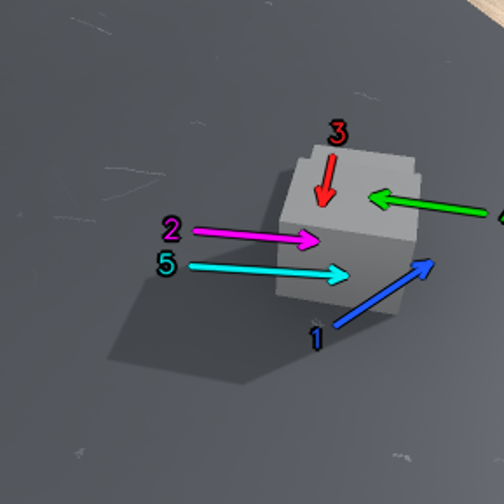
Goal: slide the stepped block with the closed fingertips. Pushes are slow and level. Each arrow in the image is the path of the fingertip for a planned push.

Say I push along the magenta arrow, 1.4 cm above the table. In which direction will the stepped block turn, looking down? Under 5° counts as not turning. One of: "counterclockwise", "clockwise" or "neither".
counterclockwise
